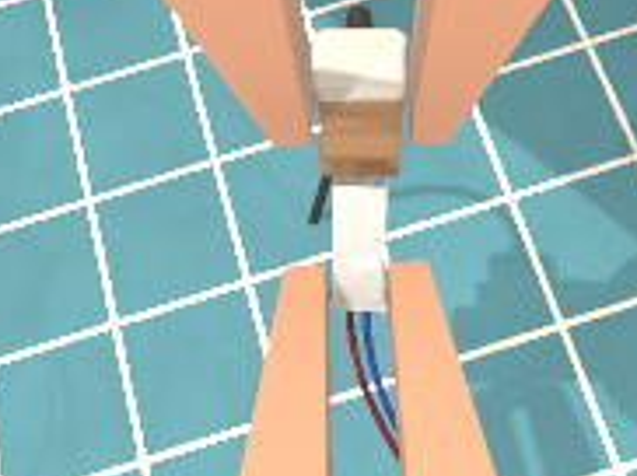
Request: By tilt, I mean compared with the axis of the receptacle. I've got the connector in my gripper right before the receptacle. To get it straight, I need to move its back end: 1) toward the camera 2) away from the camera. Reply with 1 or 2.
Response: 1
